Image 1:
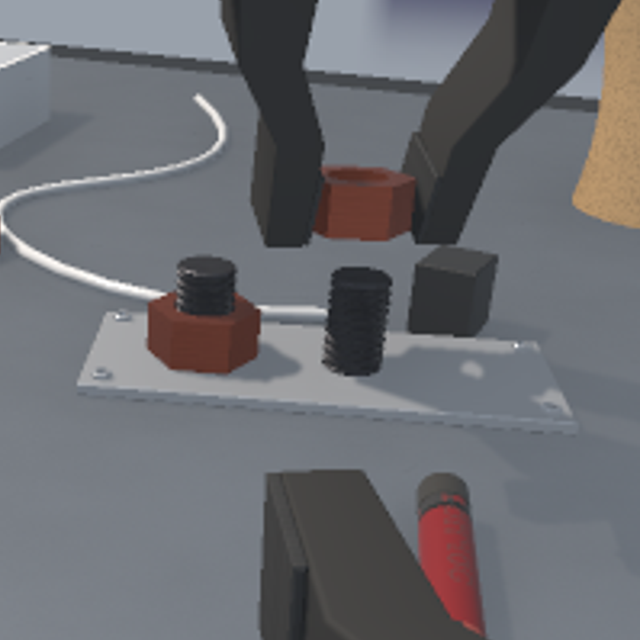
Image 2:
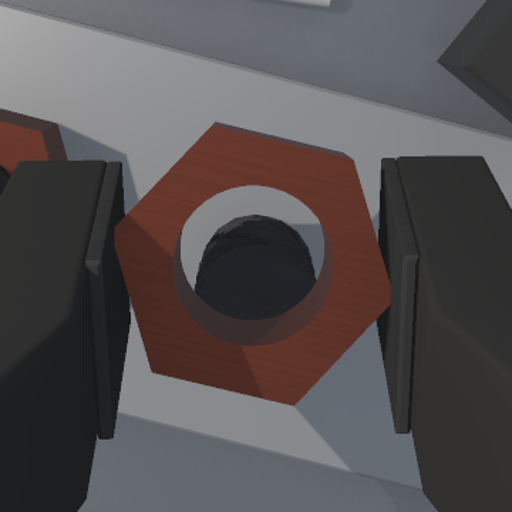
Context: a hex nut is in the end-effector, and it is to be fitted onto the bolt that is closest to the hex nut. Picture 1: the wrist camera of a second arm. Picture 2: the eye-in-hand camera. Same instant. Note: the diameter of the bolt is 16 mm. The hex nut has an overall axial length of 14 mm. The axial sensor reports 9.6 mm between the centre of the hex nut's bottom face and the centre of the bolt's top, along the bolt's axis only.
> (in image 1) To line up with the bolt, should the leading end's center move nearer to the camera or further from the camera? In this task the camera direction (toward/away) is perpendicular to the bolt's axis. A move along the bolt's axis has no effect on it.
nearer

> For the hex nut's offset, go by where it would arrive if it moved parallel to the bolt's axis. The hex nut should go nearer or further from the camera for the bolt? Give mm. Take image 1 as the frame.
Nearer, 8.6 mm.

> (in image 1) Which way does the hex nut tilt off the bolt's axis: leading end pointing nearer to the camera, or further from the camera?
nearer

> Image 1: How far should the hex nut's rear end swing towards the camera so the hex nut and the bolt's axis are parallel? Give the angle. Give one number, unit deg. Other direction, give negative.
+3

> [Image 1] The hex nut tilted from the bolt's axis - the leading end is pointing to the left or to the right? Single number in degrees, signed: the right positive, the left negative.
+1
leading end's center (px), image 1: (352, 228)
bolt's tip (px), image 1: (362, 275)
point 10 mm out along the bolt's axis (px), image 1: (366, 237)
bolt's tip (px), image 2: (256, 310)
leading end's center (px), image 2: (252, 248)
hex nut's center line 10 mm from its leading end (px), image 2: (252, 260)
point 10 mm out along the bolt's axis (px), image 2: (257, 331)
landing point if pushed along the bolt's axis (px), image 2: (252, 233)
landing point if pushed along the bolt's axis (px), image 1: (348, 263)

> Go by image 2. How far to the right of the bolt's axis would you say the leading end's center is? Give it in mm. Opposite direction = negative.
-0.5

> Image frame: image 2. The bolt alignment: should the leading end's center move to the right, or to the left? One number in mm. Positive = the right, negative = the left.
+0.5
